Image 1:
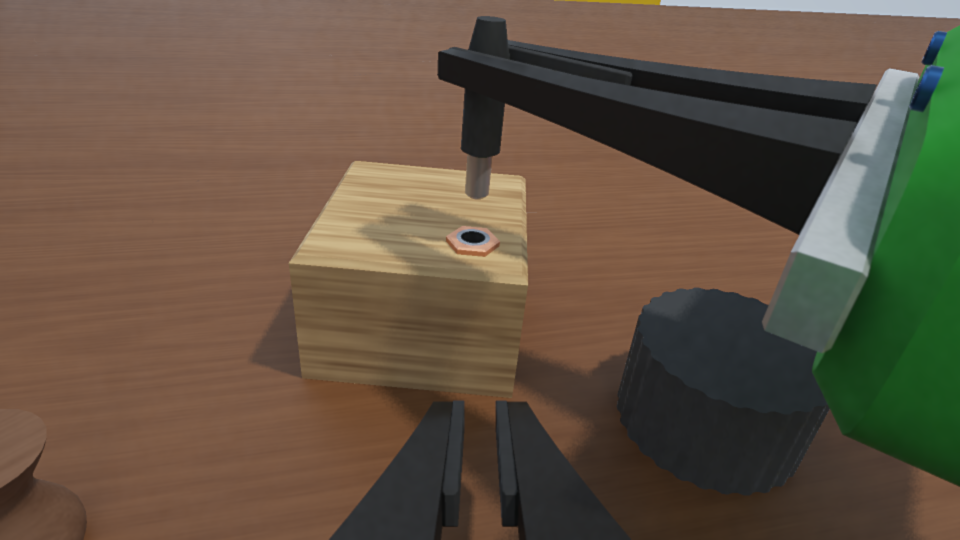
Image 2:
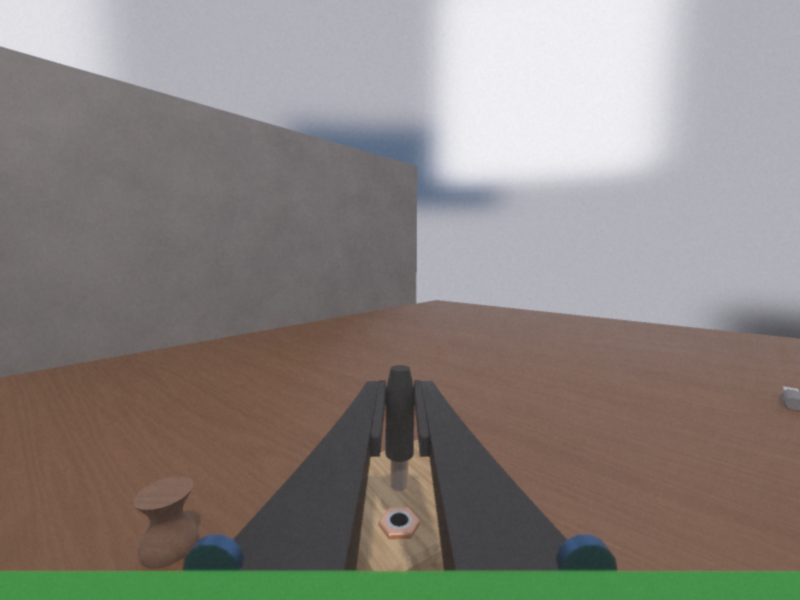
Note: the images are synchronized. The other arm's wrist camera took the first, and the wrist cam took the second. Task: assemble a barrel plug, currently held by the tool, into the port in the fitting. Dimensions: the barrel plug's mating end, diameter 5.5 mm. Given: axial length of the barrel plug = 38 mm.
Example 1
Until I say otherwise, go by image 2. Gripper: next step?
It's lined up and straight, so push it straight in.
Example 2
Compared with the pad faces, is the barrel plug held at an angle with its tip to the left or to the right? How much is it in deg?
0°
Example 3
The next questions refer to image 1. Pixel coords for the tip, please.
(476, 195)
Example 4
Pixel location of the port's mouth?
(473, 237)
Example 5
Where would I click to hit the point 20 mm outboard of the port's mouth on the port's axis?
(479, 157)
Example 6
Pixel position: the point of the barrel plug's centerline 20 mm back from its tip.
(483, 108)
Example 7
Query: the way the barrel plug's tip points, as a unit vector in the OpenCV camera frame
[-0.08, 0.85, 0.53]
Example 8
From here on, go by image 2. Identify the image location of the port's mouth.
(399, 519)
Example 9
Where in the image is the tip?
(399, 487)
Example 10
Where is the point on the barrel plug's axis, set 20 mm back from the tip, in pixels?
(399, 425)
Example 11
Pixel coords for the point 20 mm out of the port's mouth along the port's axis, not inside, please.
(399, 459)
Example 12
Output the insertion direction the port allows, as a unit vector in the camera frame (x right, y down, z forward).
[0.00, 0.99, 0.14]
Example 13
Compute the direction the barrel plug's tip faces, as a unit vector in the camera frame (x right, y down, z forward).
[-0.01, 0.99, 0.14]
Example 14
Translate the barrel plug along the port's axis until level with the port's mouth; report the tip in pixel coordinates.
(399, 519)
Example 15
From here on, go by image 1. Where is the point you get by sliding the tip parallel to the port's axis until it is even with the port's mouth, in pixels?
(473, 237)
